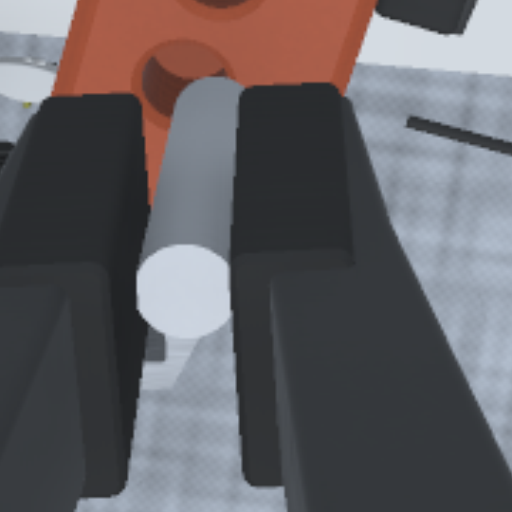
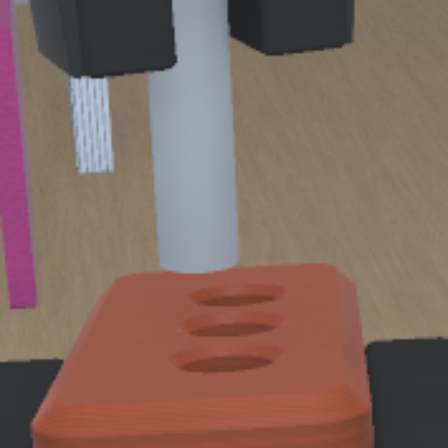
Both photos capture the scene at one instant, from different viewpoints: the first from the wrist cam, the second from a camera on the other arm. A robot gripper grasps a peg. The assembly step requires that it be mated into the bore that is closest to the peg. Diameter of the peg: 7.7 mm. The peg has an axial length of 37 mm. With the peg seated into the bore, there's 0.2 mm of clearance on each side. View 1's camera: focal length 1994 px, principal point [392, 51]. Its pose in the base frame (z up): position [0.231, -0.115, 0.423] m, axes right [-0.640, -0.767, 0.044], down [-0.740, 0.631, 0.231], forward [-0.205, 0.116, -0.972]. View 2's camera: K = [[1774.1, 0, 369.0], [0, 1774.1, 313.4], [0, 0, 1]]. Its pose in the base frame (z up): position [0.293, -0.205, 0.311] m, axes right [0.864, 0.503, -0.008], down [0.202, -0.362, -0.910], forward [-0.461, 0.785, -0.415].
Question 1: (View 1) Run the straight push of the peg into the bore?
No. Swing the peg's tail end 6° further from the camera, pivoting on its leading end. Shift the peg 3.3 mm to the left and 0.7 mm nearer to the camera. Then push it straight in.
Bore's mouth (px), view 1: [183, 86]
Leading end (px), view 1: [215, 115]
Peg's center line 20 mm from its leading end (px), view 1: [201, 200]
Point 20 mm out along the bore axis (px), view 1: [164, 191]
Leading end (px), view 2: [199, 261]
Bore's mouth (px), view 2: [237, 294]
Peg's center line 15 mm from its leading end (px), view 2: [191, 107]
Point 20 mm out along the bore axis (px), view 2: [223, 87]
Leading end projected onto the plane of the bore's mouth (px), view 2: [202, 296]
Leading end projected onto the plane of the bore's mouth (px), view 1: [218, 98]
